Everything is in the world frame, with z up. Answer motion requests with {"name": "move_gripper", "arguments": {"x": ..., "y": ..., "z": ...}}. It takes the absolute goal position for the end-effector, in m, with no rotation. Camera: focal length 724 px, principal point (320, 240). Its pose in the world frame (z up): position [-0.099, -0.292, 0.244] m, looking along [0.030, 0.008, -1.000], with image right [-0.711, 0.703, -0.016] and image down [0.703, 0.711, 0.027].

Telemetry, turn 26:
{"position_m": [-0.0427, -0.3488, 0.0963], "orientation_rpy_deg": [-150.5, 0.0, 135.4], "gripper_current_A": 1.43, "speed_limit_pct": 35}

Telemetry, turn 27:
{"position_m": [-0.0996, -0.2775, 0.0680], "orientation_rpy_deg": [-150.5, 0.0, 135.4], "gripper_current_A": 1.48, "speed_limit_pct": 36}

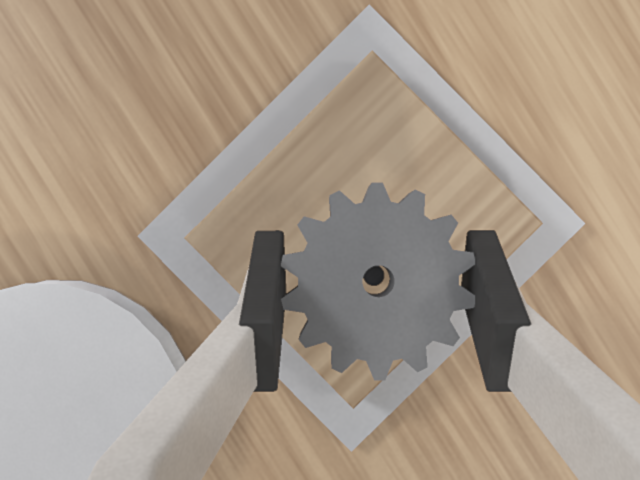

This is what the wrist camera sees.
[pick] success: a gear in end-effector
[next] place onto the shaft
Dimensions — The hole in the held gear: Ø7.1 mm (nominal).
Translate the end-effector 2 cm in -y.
{"name": "move_gripper", "arguments": {"x": -0.0996, "y": -0.2975, "z": 0.0680}}
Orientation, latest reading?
[-150.5, 0.0, 135.4]
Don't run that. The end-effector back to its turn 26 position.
{"name": "move_gripper", "arguments": {"x": -0.0427, "y": -0.3488, "z": 0.0963}}
